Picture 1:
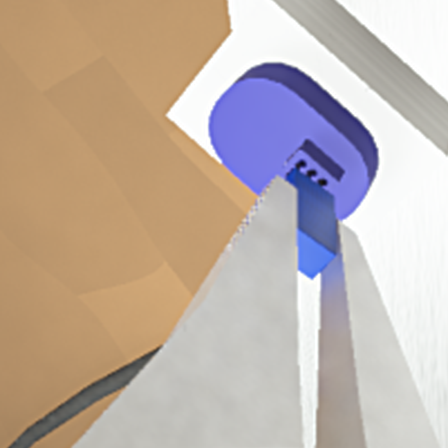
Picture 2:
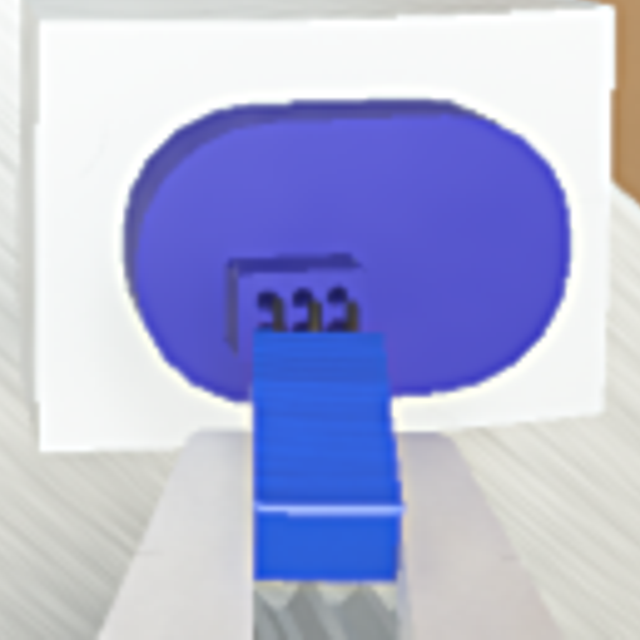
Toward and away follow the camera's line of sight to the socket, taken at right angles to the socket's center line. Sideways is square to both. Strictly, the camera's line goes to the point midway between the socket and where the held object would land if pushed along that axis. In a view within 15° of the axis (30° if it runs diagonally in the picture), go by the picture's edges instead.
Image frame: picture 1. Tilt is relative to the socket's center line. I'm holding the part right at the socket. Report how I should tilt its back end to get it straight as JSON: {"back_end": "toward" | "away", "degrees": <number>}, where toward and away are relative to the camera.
{"back_end": "away", "degrees": 13}
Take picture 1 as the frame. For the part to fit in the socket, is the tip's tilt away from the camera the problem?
Yes
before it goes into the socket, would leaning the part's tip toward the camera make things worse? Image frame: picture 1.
no
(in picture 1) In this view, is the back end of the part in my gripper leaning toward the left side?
No
